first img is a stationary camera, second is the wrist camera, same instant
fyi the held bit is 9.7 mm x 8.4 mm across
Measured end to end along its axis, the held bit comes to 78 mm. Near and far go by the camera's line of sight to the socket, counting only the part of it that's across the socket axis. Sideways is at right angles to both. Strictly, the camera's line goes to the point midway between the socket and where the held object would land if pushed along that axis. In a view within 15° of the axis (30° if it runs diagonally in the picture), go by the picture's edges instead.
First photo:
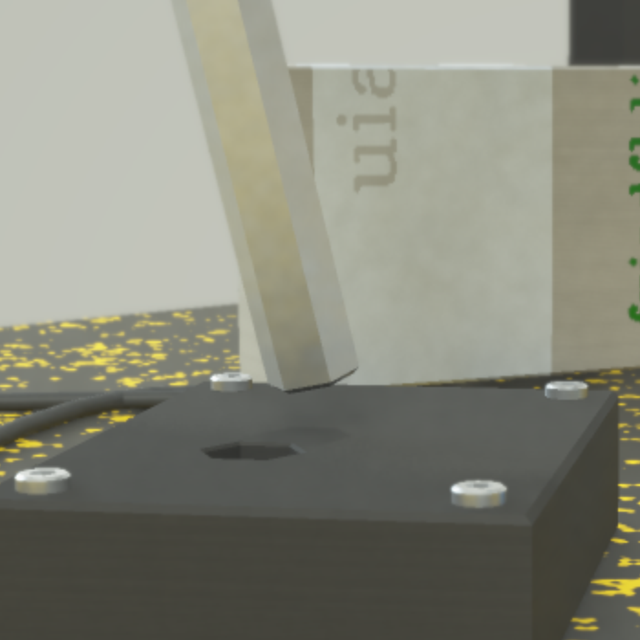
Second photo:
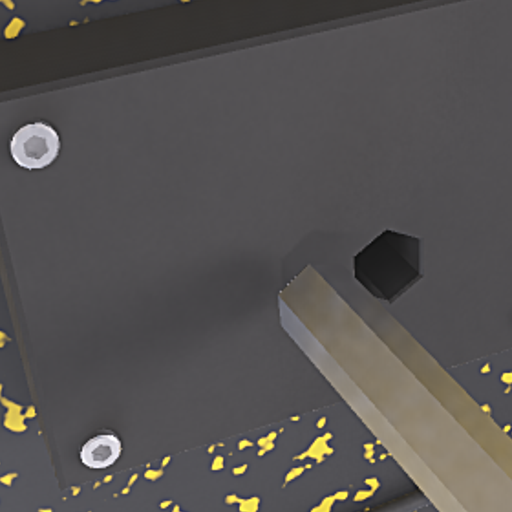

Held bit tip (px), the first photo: (314, 380)
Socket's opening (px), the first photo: (252, 450)
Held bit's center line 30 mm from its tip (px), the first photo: (244, 94)
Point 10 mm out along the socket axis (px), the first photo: (250, 349)
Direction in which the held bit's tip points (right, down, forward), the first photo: [0.19, 0.93, 0.30]
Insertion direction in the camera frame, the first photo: [-0.01, 0.98, 0.19]
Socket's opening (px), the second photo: (388, 266)
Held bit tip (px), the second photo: (309, 292)
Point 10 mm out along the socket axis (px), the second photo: (428, 307)
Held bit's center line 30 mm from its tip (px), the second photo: (475, 475)
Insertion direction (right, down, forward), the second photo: [-0.36, -0.47, 0.81]
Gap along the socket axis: 0.52 cm
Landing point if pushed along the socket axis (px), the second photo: (291, 270)
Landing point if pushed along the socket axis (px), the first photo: (315, 429)
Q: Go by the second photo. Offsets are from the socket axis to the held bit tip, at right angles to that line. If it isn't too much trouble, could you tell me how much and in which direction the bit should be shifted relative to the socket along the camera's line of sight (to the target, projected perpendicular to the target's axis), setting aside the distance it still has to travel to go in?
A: 9.3 mm away from the camera
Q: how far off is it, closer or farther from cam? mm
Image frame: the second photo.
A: closer, 9.3 mm
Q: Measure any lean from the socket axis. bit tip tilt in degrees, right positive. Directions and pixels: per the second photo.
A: -2
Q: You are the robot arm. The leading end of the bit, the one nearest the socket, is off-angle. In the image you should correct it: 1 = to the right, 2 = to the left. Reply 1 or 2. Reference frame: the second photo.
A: 1
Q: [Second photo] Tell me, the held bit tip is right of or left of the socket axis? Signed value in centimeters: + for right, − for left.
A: -0.89
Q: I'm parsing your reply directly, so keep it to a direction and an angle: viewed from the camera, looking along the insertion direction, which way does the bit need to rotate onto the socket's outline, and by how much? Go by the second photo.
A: clockwise 5°
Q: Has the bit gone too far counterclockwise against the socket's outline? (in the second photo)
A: Yes
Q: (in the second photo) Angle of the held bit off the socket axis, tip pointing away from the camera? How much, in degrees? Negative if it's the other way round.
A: -13
